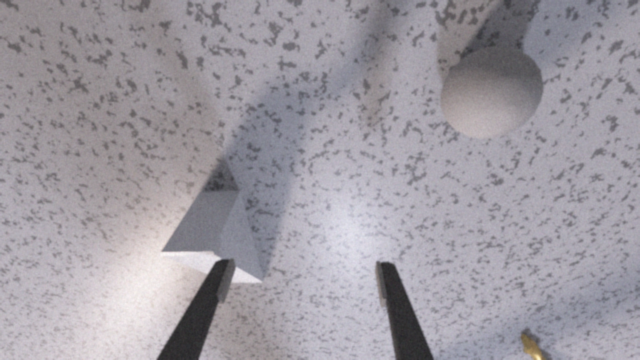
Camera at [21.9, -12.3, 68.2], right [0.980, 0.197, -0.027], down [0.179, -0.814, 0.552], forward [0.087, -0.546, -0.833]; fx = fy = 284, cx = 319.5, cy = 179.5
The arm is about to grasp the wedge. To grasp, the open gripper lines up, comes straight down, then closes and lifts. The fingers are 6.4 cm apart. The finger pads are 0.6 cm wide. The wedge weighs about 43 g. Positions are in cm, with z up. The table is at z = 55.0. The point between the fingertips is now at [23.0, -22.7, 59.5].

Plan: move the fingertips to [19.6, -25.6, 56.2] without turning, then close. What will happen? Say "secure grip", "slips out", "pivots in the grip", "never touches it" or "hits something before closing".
secure grip
